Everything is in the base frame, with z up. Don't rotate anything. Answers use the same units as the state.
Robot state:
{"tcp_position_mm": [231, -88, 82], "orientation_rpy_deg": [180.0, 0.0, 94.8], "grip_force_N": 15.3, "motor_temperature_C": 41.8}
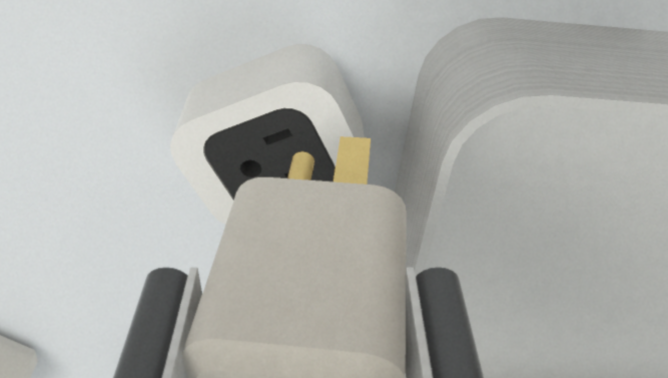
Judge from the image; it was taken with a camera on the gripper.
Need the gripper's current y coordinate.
-88 mm
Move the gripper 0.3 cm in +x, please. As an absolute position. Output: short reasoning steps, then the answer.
Now at [231, -88, 82]
Move by [3, 0, 0]
x: 231 + 3 = 234
y: -88 + 0 = -88
z: 82 + 0 = 82
So: [234, -88, 82]
